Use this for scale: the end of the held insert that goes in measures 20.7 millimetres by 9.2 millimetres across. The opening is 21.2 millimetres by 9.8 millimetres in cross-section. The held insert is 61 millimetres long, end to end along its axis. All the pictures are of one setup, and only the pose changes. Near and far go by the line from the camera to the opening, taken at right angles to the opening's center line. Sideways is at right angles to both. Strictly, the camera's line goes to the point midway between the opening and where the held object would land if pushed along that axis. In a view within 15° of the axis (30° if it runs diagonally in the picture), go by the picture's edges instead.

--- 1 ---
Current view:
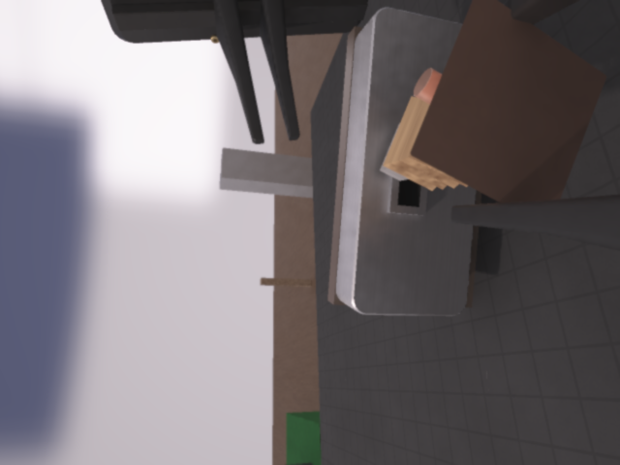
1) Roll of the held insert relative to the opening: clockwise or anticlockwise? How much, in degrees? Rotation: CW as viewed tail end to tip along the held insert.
19 degrees clockwise

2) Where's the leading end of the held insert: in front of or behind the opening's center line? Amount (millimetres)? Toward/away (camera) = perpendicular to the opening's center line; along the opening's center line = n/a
2.9 mm in front

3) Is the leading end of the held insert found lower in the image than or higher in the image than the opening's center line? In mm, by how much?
11.8 mm higher

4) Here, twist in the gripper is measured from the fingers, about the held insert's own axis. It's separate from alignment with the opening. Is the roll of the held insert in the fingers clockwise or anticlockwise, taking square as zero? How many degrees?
19 degrees clockwise

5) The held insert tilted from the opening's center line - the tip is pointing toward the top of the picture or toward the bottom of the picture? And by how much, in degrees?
0 degrees

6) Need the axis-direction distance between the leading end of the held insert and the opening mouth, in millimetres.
0.8

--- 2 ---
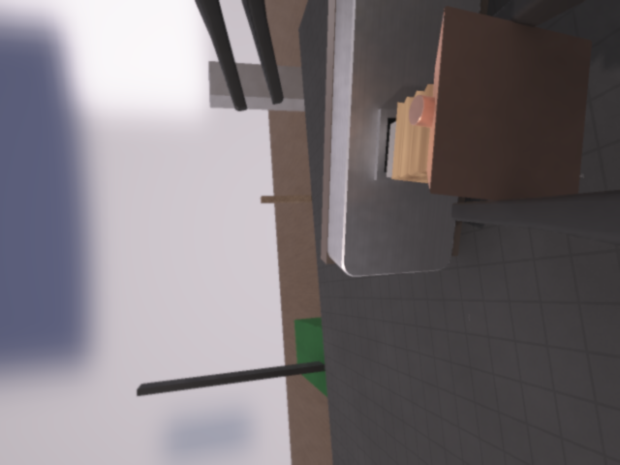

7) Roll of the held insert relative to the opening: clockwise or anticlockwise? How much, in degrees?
6 degrees clockwise

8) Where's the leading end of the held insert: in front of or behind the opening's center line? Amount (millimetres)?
0.1 mm in front

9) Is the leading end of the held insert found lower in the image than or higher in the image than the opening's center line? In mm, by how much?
2.5 mm lower

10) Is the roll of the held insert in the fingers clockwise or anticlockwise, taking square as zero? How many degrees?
0 degrees

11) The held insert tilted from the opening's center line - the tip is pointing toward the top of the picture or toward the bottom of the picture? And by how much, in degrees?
11 degrees down

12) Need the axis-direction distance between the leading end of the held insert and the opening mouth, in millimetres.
2.2

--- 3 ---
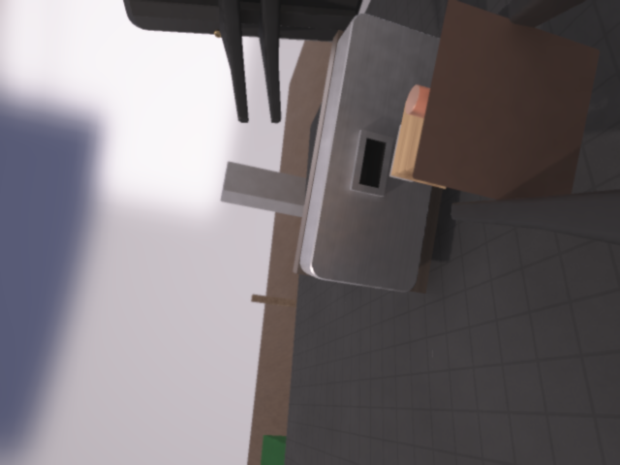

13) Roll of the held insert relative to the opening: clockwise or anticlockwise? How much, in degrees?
1 degree clockwise

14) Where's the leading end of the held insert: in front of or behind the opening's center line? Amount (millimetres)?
3.3 mm behind

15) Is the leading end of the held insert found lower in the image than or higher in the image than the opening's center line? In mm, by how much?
1.5 mm lower

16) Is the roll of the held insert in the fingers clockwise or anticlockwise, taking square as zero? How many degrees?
8 degrees clockwise

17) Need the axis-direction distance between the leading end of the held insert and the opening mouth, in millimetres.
23.2

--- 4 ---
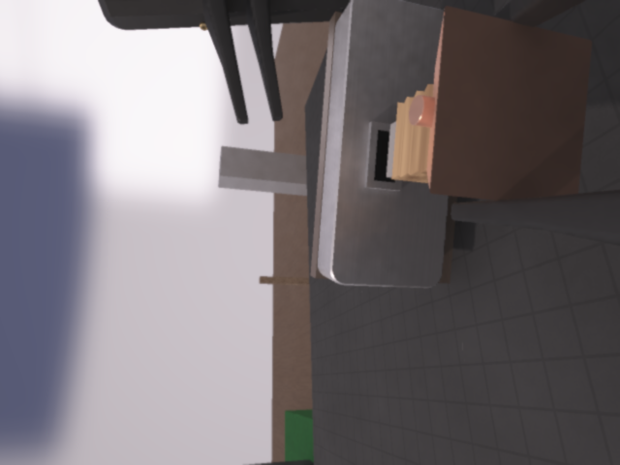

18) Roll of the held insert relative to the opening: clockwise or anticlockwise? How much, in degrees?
0 degrees

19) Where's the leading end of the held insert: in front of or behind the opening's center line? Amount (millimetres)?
0.0 mm

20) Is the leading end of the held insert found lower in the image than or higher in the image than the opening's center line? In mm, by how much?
0.0 mm

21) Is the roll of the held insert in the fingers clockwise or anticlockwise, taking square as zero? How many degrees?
0 degrees

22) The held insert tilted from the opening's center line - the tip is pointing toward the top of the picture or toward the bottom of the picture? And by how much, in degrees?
0 degrees

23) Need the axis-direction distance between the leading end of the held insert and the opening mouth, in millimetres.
10.9
